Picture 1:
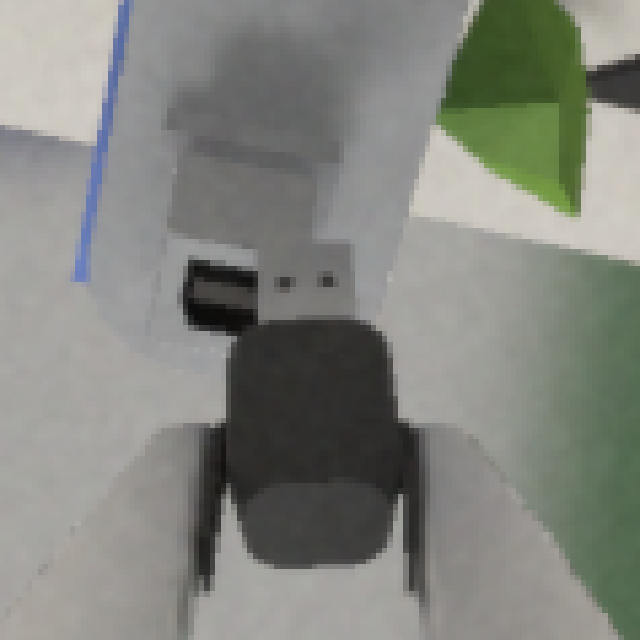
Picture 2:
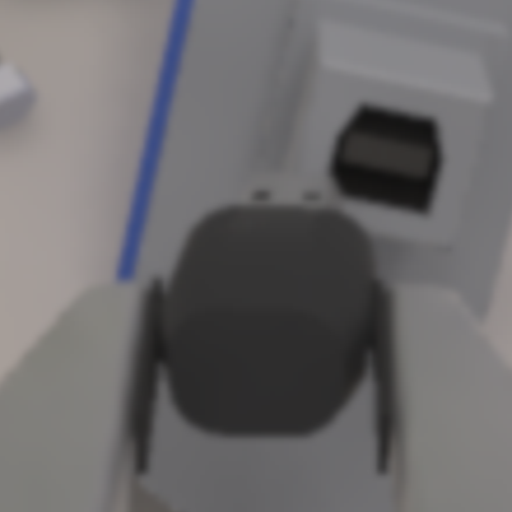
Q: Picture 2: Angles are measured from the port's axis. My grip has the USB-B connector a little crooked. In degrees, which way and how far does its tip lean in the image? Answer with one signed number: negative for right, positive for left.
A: -3°

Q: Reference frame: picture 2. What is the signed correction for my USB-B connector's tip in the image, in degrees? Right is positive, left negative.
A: -3°

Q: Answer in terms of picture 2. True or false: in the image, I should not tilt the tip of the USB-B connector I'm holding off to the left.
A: False

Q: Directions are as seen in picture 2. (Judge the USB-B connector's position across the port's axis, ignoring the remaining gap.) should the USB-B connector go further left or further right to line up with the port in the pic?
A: further right

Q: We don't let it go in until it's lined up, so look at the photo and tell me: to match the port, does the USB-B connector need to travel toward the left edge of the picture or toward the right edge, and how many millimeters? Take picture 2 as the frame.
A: Toward the right edge, 7.1 mm

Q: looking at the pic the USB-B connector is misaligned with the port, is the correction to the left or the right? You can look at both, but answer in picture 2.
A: to the right

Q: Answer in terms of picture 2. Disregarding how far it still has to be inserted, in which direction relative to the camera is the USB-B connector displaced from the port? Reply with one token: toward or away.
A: away

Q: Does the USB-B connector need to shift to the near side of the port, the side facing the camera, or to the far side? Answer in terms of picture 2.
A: near

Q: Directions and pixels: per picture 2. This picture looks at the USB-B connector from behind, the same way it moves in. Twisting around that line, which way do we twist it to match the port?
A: Clockwise.
